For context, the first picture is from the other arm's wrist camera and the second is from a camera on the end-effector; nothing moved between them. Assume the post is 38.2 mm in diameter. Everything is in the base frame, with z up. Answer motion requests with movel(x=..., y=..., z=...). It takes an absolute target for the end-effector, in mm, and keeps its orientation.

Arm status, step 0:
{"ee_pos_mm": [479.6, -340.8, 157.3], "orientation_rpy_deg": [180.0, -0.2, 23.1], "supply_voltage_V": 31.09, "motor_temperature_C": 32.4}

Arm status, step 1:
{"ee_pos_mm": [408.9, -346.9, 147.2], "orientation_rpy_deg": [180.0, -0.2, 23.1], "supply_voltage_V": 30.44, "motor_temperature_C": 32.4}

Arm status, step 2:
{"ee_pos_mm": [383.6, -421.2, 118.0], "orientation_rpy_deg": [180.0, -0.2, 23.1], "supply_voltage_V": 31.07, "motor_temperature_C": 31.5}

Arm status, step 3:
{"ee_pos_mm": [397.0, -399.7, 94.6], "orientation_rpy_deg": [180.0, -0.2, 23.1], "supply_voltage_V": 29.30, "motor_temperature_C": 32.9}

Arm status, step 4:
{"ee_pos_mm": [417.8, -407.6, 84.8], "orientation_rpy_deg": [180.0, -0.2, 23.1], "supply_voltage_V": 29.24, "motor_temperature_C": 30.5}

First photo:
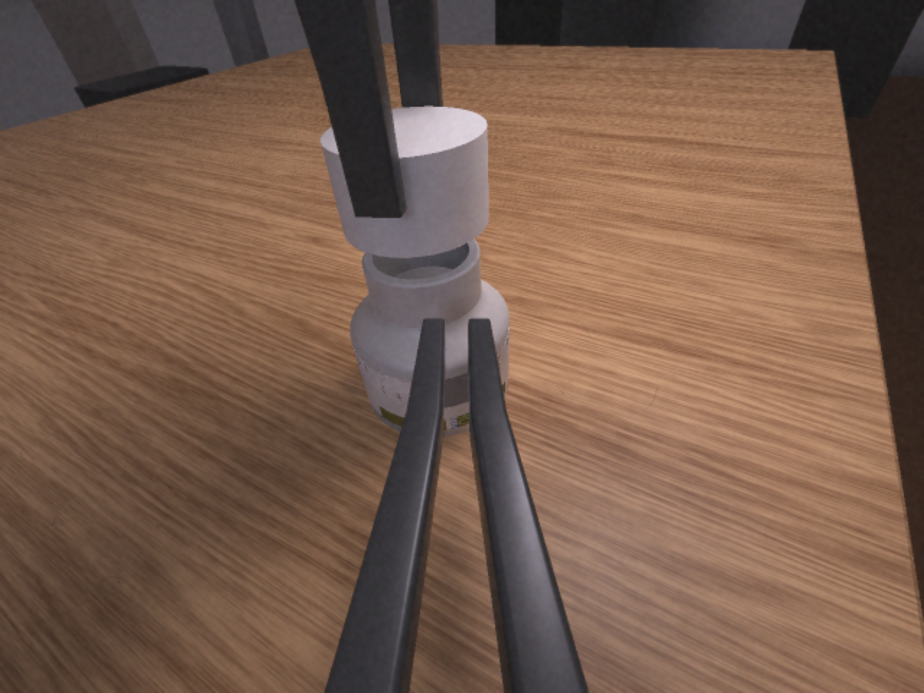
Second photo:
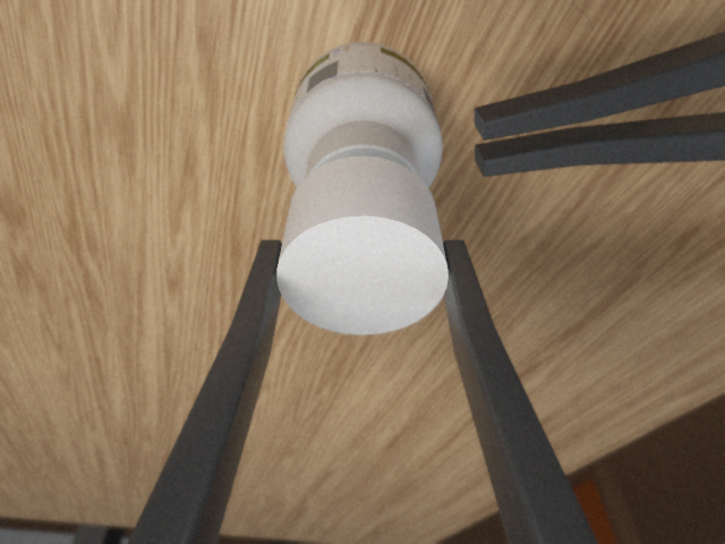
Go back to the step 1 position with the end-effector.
movel(x=408.9, y=-346.9, z=147.2)
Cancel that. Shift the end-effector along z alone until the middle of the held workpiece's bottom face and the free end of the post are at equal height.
movel(x=417.8, y=-407.6, z=74.3)
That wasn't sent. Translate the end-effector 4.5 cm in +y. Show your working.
Now at [417.8, -407.6, 84.8]
Move by [0.0, 45.0, 0.0]
x: 417.8 + 0.0 = 417.8
y: -407.6 + 45.0 = -362.6
z: 84.8 + 0.0 = 84.8
=> movel(x=417.8, y=-362.6, z=84.8)
